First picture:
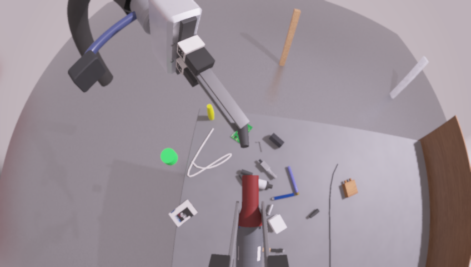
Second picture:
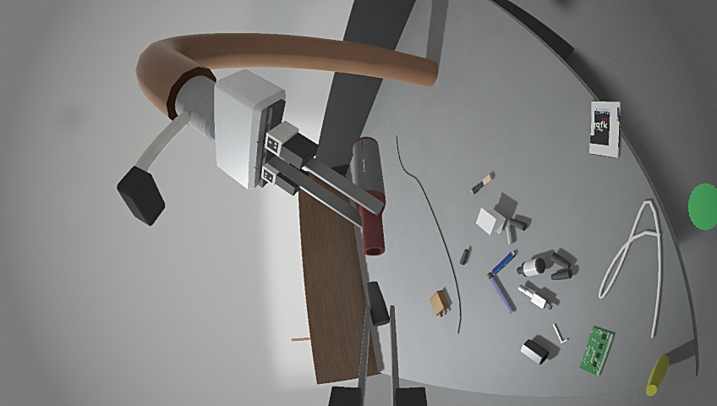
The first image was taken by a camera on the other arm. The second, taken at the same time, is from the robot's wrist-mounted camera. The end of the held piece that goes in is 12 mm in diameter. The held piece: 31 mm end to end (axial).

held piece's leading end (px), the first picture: (244, 146)
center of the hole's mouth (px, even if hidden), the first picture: (250, 175)
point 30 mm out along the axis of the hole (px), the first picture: (250, 148)
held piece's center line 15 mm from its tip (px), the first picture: (243, 133)
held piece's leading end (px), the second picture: (371, 283)
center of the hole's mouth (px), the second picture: (374, 251)
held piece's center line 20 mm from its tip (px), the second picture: (378, 308)
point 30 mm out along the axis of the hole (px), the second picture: (376, 286)
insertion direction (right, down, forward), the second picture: [-0.04, -0.81, 0.59]
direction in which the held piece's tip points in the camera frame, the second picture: [-0.21, -0.75, 0.63]
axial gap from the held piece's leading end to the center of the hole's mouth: 30 mm
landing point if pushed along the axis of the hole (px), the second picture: (369, 247)
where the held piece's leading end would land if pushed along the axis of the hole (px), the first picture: (244, 175)
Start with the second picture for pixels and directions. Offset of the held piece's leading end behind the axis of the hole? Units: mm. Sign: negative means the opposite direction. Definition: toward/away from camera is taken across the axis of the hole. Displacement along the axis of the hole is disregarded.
-8
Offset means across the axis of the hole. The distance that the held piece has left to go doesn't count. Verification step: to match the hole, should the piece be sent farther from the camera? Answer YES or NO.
YES
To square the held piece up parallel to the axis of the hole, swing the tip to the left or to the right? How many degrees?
10.0 degrees right
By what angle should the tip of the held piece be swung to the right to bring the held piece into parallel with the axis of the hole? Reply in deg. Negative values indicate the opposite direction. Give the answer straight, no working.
10.0
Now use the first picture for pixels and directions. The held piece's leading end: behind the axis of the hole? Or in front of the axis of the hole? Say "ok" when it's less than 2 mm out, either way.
in front
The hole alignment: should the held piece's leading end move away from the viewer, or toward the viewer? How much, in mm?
7 mm away
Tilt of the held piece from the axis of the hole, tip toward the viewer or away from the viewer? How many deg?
7.8 degrees toward
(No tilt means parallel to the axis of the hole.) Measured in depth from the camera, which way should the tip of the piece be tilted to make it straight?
Away from the camera
